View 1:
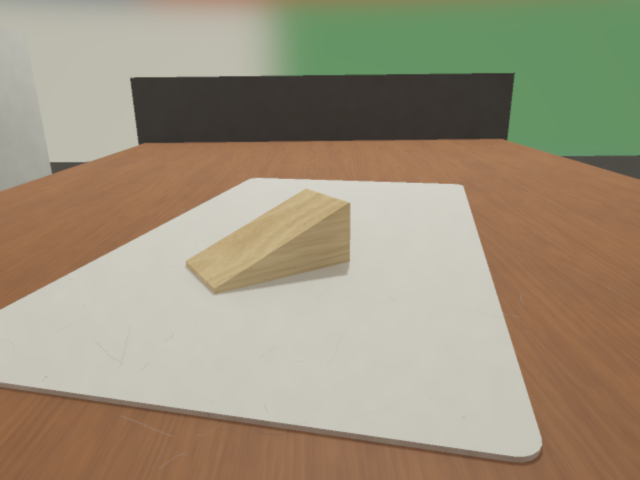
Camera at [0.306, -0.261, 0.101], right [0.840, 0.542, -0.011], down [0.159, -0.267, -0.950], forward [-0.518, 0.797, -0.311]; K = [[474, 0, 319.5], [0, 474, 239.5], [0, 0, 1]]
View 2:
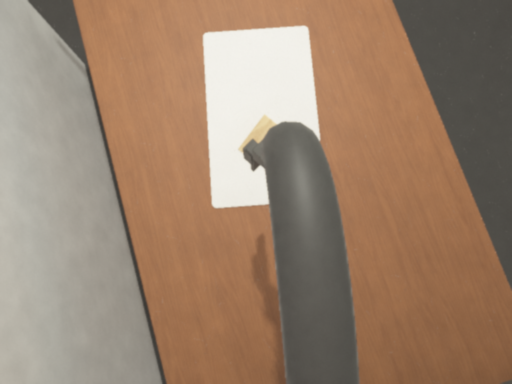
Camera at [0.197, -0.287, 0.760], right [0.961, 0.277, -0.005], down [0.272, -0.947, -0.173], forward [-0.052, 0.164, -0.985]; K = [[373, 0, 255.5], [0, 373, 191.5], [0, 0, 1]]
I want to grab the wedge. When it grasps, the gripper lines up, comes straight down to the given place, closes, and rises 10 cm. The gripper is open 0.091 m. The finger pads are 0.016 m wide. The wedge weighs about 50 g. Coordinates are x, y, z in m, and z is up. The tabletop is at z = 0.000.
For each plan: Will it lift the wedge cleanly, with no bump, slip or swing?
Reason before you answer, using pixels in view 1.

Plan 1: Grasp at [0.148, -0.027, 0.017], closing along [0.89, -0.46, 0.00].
Open fingertips: [281, 212] and [353, 248]
Their height above the table: 0.017 m
Way in: clear.
The fingers overlap it by 0.019 m from their tips.
Width at the pads: 0.049 m
Once gripped, the pads press on it head-on.
Weight: about 50 g
Center of mass: [285, 240], 0.019 m horizontally from the middle of where it's gripped
The pads can hold that.
Answer: Yes
